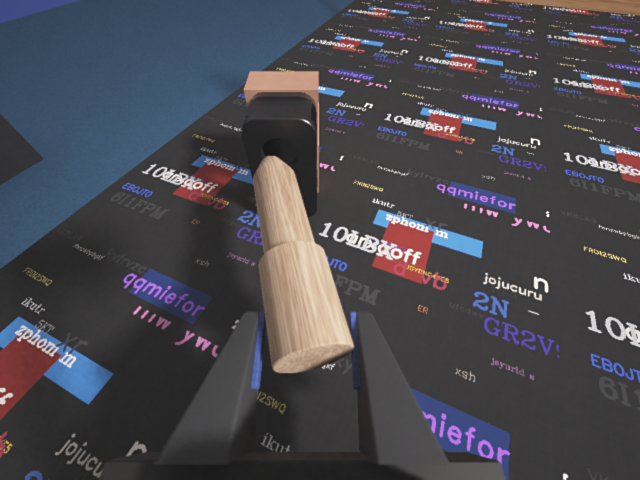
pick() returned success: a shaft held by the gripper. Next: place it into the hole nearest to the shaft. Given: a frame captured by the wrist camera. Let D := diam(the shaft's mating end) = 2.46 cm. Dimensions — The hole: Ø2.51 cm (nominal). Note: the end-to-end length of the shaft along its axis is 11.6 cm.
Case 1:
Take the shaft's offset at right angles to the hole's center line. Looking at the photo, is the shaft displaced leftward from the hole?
Yes
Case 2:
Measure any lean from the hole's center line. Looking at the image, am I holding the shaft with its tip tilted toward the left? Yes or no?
Yes
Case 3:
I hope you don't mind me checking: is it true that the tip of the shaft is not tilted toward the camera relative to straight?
Yes
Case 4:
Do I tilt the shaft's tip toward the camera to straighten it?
Yes.
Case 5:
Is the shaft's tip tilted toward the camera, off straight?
No.
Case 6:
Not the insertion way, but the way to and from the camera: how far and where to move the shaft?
6 mm farther from the camera
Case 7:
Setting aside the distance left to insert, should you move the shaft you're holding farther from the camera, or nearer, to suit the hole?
Farther
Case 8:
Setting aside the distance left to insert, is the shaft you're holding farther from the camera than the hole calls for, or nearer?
Nearer
